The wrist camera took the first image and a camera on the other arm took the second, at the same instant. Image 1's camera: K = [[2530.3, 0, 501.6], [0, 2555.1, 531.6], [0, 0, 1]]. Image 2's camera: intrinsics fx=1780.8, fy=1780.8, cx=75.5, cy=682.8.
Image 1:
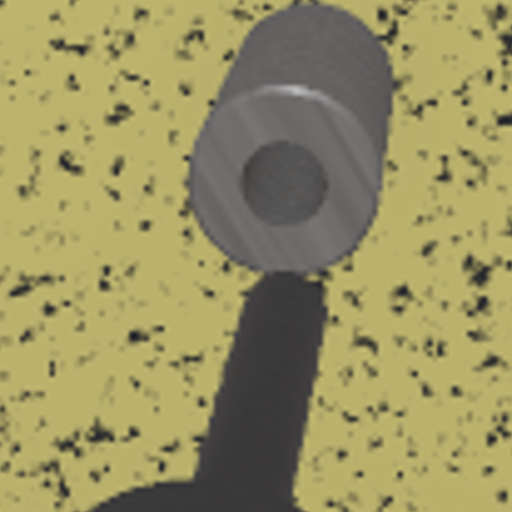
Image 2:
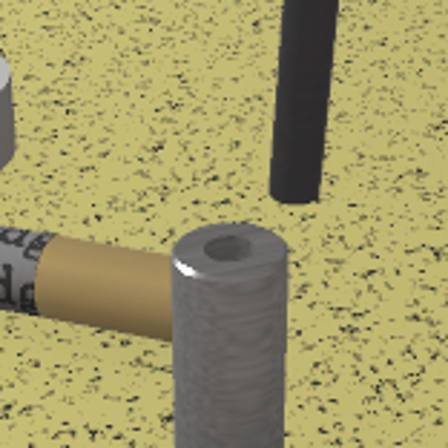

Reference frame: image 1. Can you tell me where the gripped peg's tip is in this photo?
x=285, y=311
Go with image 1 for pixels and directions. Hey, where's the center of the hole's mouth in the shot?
x=284, y=184
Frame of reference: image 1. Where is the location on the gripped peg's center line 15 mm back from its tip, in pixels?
x=263, y=402
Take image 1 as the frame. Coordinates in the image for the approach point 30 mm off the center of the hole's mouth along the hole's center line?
x=244, y=320
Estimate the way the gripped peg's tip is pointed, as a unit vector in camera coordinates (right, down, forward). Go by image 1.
[0.00, -0.40, 0.92]
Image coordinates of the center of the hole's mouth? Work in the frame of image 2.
x=229, y=248
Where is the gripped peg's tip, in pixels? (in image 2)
x=294, y=192
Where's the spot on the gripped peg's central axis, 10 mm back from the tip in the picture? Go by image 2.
x=302, y=93
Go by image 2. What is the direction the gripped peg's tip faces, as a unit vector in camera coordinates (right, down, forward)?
[0.00, 0.72, 0.69]
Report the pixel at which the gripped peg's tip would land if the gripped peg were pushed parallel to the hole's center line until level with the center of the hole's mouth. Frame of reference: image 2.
x=292, y=250
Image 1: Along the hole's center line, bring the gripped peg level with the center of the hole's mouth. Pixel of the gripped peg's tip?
x=291, y=284
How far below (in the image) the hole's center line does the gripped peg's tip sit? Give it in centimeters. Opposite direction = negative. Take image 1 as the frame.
0.62
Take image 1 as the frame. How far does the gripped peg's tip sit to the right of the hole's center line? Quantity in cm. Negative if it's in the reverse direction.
0.03
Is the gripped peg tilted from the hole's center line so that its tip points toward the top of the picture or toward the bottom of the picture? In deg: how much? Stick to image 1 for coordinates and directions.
3° up
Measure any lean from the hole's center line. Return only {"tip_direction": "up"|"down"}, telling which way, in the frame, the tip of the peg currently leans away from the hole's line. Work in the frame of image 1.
{"tip_direction": "up"}
